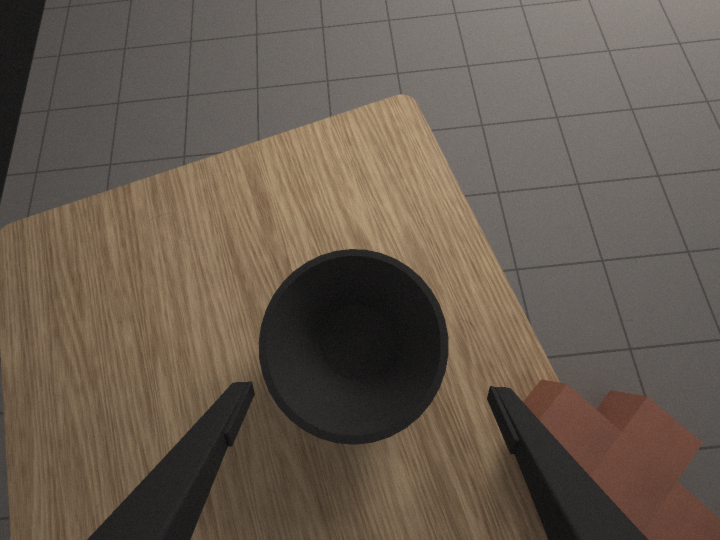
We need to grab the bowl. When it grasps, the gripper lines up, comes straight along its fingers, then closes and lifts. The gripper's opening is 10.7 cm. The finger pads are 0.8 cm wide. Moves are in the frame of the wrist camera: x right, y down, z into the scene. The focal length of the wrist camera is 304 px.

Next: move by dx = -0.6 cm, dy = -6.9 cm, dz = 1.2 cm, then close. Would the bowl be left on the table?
Yes.

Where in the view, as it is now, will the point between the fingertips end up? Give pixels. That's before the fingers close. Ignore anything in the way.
[356, 242]
